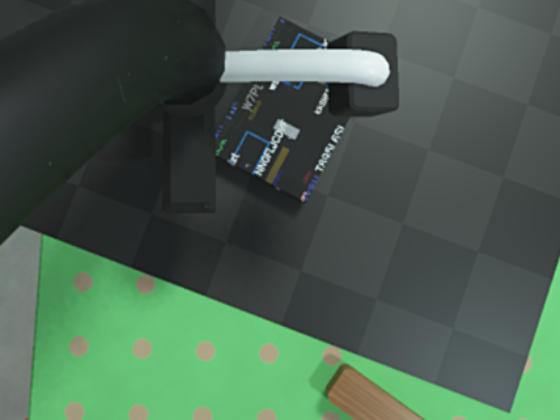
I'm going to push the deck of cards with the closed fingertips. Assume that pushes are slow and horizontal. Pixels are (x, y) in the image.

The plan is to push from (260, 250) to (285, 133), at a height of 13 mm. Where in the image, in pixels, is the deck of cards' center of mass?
(291, 110)

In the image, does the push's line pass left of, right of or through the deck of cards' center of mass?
Through it

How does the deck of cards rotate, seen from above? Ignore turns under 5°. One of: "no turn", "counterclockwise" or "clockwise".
no turn
